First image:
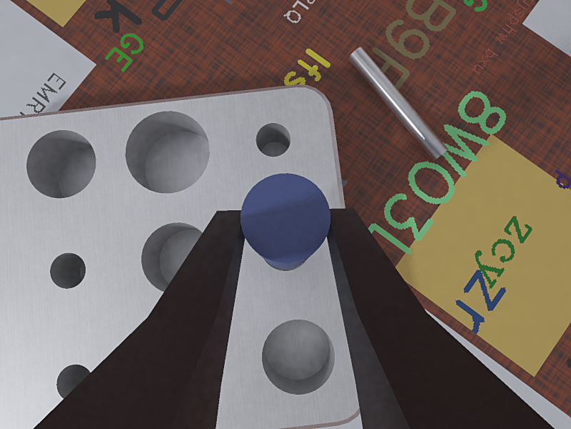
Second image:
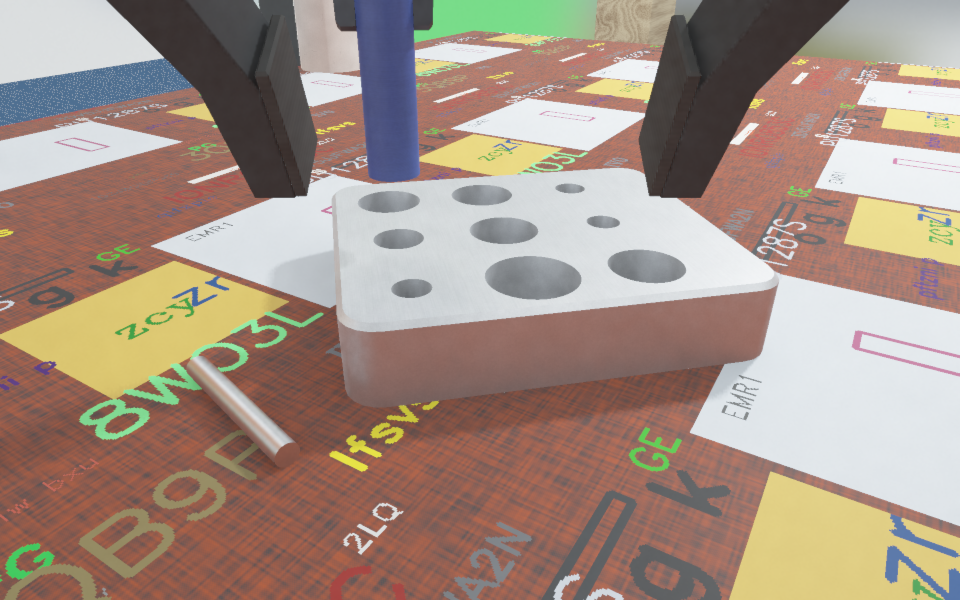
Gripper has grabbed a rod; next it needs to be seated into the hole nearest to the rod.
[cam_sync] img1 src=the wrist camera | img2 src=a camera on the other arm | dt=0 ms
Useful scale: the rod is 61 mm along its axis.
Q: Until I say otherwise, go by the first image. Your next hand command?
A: It's lined up and straight, so slide it straight in.
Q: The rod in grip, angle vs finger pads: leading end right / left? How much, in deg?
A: 0 degrees
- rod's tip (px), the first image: (285, 240)
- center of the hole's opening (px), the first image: (285, 245)
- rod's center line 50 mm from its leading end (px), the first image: (285, 223)
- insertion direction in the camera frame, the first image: [0.00, 0.12, 0.99]
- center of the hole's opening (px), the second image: (398, 238)
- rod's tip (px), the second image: (394, 173)
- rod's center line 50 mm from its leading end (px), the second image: (384, 20)
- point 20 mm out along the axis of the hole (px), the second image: (395, 186)
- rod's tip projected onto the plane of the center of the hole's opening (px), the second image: (398, 238)
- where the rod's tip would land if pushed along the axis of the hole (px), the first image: (285, 245)
